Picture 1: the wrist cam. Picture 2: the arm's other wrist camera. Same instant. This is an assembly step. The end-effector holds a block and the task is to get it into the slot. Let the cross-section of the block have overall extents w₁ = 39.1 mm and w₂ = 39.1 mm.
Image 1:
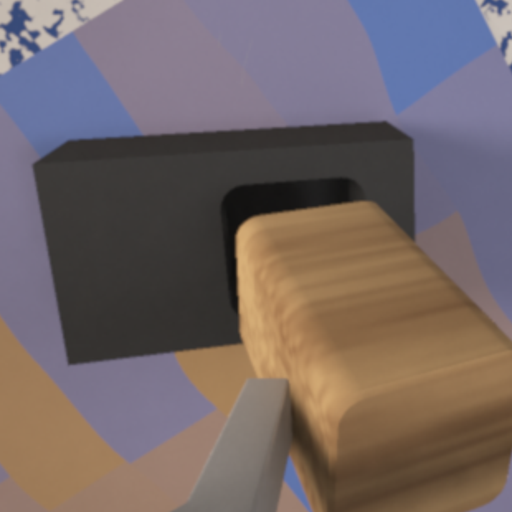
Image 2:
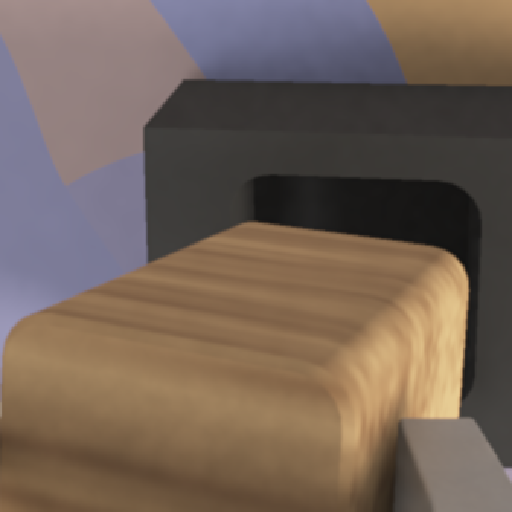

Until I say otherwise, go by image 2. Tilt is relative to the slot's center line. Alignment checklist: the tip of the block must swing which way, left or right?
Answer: left

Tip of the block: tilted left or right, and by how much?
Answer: Right by 13°

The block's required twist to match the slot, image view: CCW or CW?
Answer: CCW

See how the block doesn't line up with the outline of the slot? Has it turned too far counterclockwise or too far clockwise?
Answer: clockwise

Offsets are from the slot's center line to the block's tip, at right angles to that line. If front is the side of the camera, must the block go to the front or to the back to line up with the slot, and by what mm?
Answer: To the front, 1.2 mm.

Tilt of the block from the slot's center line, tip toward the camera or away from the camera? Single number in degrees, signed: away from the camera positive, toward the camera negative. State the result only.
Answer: 9

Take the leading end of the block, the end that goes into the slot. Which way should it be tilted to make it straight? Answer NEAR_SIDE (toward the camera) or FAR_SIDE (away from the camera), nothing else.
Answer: NEAR_SIDE
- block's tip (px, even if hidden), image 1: (311, 272)
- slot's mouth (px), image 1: (297, 249)
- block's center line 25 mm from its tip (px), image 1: (345, 326)
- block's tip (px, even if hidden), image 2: (333, 357)
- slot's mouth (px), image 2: (352, 294)
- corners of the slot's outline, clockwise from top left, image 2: (229, 172), (483, 182), (473, 414), (232, 395)
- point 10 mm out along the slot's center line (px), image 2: (349, 318)
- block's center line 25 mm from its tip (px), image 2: (283, 405)
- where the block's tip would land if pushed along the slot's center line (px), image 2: (341, 299)
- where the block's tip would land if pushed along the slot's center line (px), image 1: (303, 245)
